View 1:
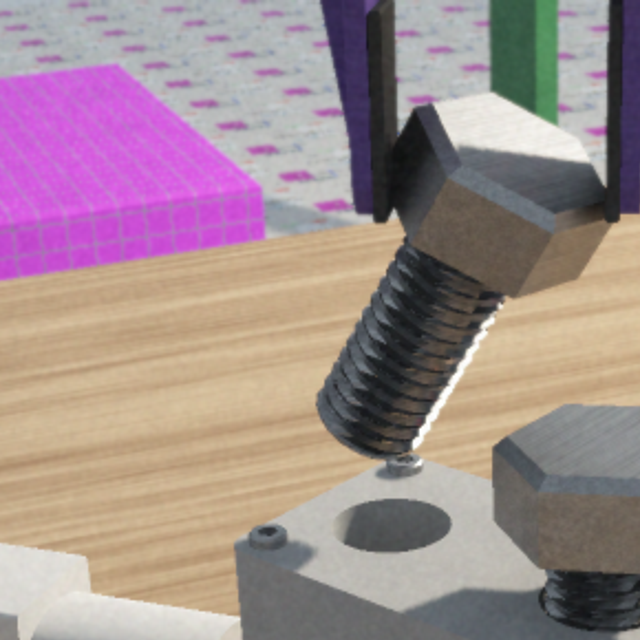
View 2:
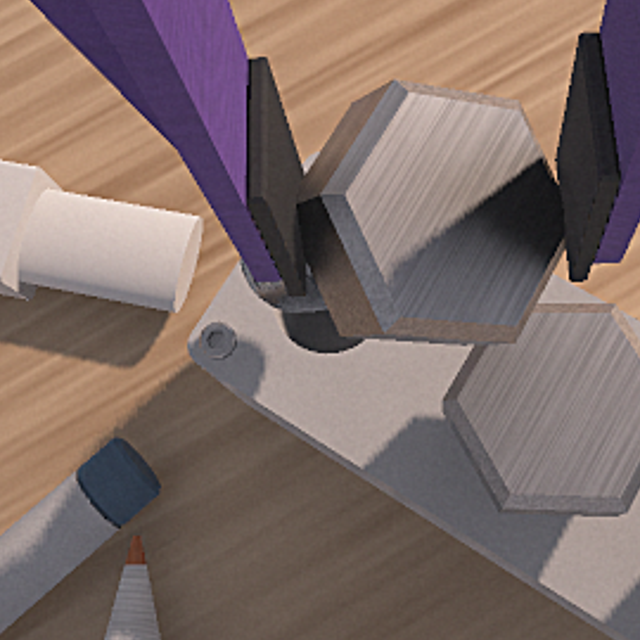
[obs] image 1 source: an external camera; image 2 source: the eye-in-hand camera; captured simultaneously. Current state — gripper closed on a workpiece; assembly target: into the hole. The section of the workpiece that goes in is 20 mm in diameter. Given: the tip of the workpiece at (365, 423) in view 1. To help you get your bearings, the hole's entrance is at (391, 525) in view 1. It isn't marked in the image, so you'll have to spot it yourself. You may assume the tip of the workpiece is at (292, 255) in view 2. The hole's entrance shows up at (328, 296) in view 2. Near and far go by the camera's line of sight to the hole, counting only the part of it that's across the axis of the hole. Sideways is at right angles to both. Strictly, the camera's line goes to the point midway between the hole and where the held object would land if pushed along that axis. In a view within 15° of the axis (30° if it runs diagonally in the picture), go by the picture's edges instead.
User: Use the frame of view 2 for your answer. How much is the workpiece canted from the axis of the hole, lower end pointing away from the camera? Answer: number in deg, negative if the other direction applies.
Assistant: 22.5

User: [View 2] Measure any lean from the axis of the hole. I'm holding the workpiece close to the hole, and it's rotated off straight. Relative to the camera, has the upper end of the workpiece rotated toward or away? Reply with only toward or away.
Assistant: toward

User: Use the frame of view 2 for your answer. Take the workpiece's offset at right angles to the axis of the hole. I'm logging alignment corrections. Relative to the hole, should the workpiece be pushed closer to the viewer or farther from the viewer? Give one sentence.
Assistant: It should be pushed closer to the viewer.

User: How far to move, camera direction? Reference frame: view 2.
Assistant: 4.4 mm toward the camera.

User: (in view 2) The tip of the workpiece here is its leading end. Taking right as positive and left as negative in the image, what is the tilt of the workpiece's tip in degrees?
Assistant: -21.4°

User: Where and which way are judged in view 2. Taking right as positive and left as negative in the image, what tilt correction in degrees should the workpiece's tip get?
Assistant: 21.4°

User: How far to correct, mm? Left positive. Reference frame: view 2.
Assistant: -2.6 mm

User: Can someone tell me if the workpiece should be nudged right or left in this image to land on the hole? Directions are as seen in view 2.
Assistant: It should be nudged right.
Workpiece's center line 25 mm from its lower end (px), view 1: (427, 316)
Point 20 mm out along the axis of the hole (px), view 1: (386, 421)
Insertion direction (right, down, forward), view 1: [0.05, 0.89, 0.45]
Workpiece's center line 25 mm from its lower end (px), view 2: (350, 239)
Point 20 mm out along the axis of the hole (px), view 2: (315, 268)
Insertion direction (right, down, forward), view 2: [0.12, 0.35, 0.93]
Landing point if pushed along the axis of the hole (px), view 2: (306, 282)
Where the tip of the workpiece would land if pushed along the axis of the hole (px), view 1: (370, 517)
